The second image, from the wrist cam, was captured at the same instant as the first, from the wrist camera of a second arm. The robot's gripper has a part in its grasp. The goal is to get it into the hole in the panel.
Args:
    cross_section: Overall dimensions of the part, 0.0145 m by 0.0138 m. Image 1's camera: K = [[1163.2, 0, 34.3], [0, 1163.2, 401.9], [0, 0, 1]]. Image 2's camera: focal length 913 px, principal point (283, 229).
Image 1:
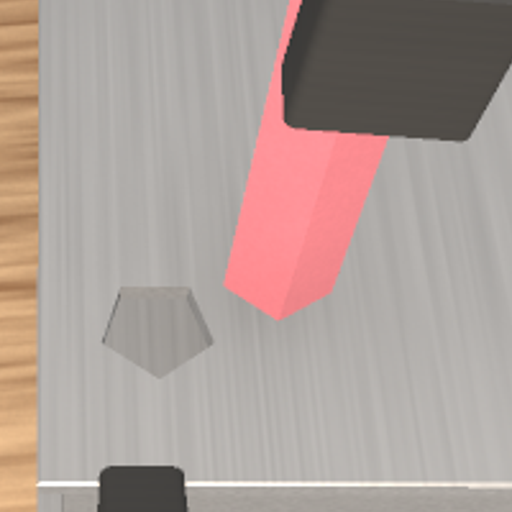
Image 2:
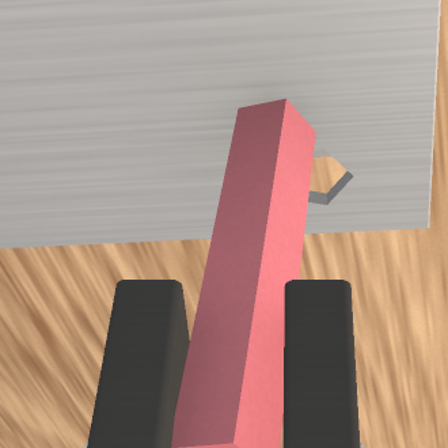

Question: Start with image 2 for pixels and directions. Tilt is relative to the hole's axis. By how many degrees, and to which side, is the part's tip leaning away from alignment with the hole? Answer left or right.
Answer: 5 degrees, right
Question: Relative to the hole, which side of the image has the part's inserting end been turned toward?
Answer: Right
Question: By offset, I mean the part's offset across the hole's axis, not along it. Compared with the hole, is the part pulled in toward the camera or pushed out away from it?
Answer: Pulled in
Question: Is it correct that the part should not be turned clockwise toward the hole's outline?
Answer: Yes
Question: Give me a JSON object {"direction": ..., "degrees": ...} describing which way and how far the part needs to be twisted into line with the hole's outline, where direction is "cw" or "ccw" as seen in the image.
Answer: {"direction": "ccw", "degrees": 4}
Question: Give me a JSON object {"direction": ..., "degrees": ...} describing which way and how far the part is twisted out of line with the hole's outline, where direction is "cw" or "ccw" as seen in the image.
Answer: {"direction": "cw", "degrees": 4}
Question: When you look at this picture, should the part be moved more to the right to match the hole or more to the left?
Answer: right
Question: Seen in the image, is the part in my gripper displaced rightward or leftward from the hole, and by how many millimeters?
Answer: Leftward, 7.3 mm
